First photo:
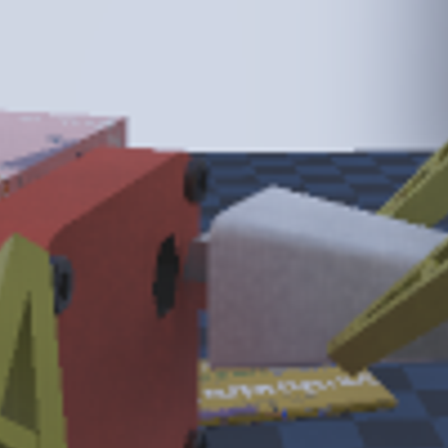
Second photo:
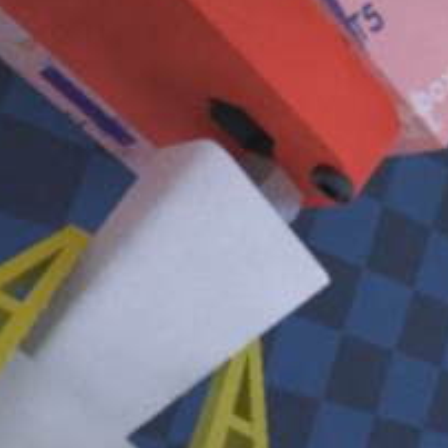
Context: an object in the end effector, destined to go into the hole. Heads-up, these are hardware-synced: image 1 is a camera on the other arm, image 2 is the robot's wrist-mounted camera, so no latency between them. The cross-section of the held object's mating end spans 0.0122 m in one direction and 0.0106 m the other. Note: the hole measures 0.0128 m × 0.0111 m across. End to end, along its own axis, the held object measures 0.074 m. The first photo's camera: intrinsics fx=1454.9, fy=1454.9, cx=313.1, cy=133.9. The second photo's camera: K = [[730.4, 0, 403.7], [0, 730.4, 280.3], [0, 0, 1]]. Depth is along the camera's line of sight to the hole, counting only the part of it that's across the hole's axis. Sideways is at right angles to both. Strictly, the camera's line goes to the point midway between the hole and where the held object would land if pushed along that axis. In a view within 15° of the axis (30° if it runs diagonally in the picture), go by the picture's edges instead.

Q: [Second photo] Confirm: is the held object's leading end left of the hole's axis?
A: No
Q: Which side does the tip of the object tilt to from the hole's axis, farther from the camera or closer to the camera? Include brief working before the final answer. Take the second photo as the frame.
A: If it were straight, the object would be seen about 70° from end-on
It's seen about 68° from end-on
Its tail end leans 70 - 68 = 2° closer to the camera, so its tip points farther from the camera
Final answer: Farther
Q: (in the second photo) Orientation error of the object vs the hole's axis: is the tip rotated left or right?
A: Right
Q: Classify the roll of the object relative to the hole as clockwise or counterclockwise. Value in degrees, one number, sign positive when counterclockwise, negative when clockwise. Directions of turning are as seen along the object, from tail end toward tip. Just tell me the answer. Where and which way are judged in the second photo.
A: -1
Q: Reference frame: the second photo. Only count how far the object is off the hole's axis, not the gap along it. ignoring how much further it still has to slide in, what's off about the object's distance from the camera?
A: it's too far
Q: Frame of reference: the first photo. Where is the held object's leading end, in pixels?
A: [197, 269]
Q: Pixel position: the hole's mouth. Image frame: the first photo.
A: [166, 276]
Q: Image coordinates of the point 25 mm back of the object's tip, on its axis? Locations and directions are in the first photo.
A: [356, 287]
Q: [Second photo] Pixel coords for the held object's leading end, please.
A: [276, 183]
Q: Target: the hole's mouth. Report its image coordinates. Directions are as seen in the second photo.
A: [241, 128]
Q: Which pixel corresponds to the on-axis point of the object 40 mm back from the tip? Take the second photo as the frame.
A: [80, 379]
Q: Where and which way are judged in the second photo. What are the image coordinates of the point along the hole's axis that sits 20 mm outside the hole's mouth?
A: [157, 232]
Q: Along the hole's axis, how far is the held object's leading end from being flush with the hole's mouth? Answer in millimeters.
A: 1.8 mm
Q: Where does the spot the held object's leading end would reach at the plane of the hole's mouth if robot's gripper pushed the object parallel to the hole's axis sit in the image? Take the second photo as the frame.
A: [282, 174]
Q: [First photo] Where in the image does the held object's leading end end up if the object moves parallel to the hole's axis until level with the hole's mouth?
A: [185, 268]
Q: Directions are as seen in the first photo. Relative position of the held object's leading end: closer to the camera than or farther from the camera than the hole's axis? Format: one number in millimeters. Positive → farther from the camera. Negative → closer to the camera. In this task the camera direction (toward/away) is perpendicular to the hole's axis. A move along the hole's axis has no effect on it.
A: 9.7
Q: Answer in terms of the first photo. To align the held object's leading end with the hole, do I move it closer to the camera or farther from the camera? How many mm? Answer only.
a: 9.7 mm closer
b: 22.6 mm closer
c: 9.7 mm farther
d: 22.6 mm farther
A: a
